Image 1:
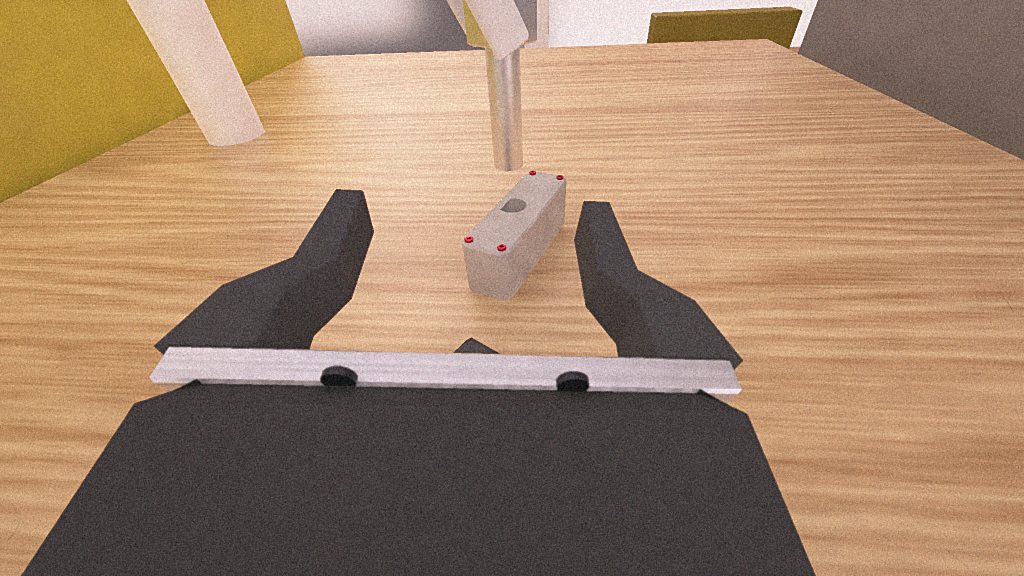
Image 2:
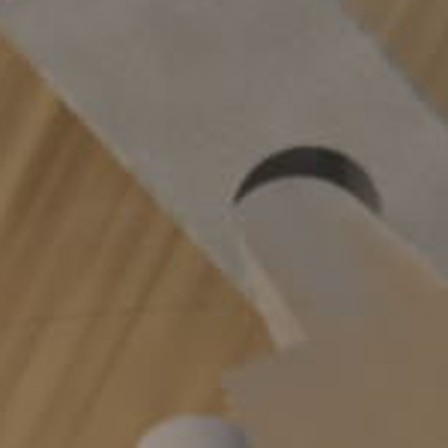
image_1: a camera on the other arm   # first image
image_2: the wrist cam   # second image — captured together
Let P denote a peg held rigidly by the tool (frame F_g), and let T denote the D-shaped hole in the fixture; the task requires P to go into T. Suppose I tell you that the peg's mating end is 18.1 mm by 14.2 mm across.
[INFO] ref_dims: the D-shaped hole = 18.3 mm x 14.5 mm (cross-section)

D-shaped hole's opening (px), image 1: (512, 205)
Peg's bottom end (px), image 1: (508, 164)
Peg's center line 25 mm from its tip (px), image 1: (506, 123)
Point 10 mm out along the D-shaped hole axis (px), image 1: (511, 191)
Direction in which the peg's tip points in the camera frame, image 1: [0.05, 0.75, 0.66]
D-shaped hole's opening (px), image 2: (306, 221)
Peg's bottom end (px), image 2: (296, 261)
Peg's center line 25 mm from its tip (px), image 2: (342, 322)
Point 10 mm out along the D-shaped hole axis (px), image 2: (321, 238)
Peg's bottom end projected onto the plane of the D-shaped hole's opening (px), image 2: (261, 215)
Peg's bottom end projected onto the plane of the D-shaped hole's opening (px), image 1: (510, 201)
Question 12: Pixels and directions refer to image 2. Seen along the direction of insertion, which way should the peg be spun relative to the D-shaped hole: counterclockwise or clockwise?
It should be spun counterclockwise.
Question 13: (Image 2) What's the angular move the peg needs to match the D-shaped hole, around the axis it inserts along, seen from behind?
21 degrees counterclockwise
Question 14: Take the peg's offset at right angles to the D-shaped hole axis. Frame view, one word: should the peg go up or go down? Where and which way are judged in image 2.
down
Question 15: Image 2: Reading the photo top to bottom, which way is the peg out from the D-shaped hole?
Toward the top
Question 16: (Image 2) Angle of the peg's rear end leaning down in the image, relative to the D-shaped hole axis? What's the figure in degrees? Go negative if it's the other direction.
0
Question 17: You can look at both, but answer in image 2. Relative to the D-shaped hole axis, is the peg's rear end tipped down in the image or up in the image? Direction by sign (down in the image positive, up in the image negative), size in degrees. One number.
0
